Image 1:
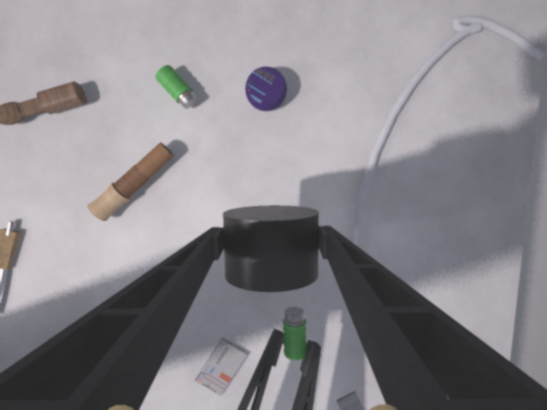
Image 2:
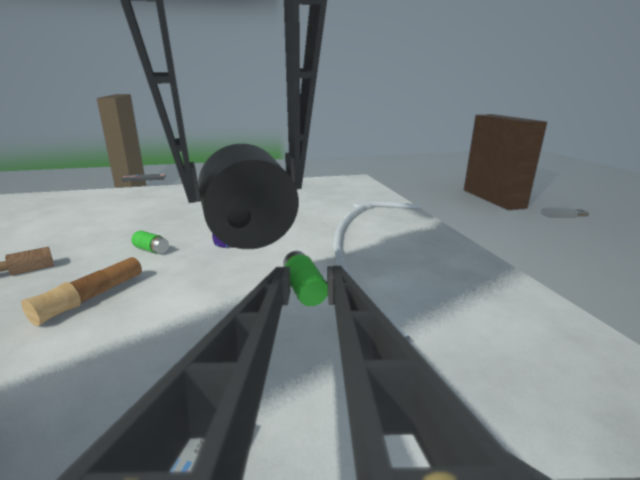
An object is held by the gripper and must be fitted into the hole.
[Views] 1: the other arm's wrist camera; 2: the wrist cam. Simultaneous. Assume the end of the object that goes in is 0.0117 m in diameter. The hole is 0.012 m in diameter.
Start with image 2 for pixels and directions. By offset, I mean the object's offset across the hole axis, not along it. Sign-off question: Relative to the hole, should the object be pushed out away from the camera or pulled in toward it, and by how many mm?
In toward the camera, 18.9 mm
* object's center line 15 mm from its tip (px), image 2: [304, 277]
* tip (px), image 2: [294, 260]
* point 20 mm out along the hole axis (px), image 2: [246, 234]
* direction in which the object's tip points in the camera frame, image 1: [-0.03, -0.99, -0.15]
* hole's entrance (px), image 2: [239, 217]
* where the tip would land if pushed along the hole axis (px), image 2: [279, 234]
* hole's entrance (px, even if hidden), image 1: [258, 270]
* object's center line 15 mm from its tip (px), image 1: [294, 334]
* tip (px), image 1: [294, 310]
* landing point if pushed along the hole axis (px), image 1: [294, 263]
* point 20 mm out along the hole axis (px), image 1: [258, 305]
